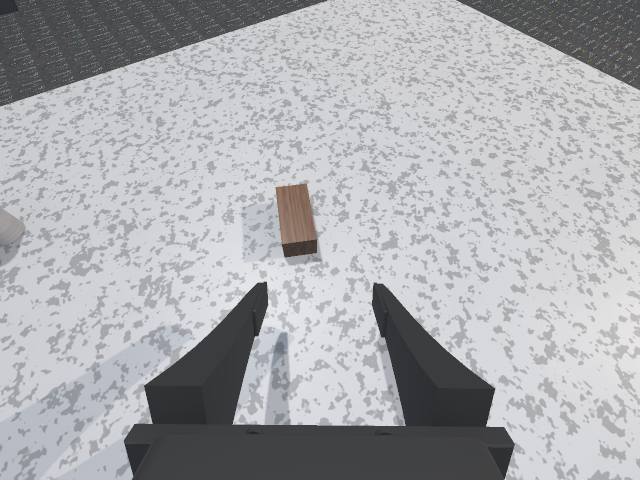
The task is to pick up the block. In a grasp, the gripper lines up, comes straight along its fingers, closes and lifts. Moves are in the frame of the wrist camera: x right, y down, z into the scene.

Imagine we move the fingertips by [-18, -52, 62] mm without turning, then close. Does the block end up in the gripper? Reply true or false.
true

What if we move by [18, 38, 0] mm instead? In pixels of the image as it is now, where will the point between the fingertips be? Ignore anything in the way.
[352, 361]

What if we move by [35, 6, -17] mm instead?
[389, 311]
